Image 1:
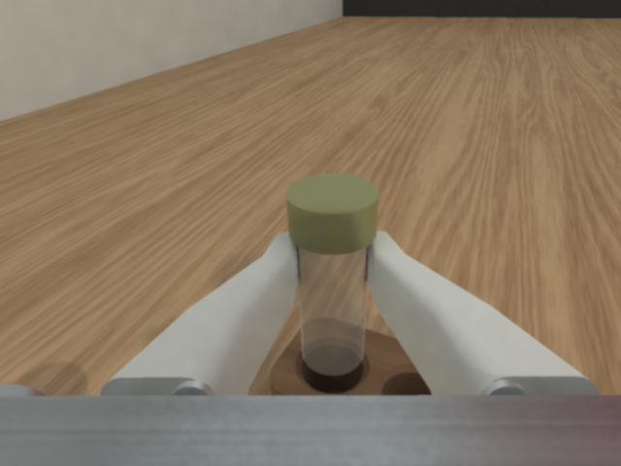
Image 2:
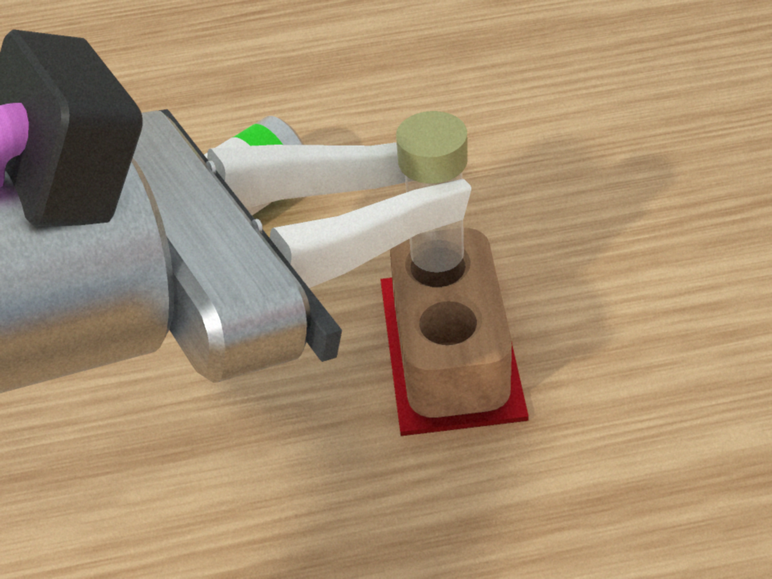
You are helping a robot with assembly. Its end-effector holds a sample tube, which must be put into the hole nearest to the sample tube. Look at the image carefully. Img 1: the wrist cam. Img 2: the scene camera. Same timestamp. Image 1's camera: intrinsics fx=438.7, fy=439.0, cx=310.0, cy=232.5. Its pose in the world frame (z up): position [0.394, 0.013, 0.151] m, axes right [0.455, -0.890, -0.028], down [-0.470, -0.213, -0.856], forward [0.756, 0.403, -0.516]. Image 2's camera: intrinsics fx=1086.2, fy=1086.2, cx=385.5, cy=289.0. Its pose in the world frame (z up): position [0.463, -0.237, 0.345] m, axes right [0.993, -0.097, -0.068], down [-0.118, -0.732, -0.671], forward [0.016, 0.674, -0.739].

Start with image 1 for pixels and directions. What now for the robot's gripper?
It's lined up and straight, so guide it straight in.
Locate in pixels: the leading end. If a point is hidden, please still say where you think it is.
(332, 353)
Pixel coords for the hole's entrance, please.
(332, 363)
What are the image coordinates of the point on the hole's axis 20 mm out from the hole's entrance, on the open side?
(332, 320)
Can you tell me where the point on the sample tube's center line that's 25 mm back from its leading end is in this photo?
(332, 295)
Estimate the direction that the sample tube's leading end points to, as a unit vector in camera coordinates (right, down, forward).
[0.03, 0.86, 0.52]
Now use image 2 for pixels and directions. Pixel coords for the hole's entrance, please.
(437, 263)
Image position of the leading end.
(437, 254)
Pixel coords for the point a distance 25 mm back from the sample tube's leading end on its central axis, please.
(435, 208)
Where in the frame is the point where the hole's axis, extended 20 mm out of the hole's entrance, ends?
(436, 227)
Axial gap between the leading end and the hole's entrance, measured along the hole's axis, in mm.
5.3 mm
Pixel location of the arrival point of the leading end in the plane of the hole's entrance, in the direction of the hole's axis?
(437, 263)
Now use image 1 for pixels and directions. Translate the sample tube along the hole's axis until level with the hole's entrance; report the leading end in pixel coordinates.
(332, 364)
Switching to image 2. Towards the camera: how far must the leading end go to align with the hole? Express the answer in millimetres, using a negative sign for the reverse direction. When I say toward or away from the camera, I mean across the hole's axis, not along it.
-0.2
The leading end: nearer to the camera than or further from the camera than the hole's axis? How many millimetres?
Nearer, 0.2 mm
